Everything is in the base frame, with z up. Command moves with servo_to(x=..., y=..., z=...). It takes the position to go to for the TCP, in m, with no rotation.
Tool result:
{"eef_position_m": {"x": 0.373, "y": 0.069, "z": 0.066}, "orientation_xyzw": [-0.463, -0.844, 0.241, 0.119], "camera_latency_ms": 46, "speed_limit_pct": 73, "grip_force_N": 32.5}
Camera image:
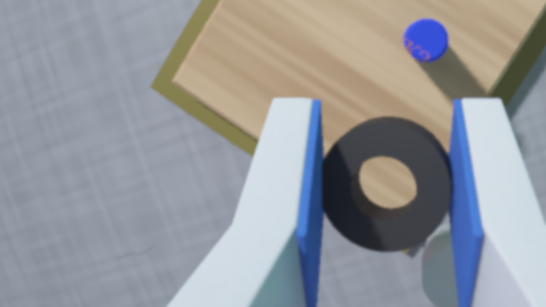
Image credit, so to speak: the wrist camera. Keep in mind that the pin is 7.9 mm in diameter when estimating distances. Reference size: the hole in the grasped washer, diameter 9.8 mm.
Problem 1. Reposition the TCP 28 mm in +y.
servo_to(x=0.373, y=0.097, z=0.066)
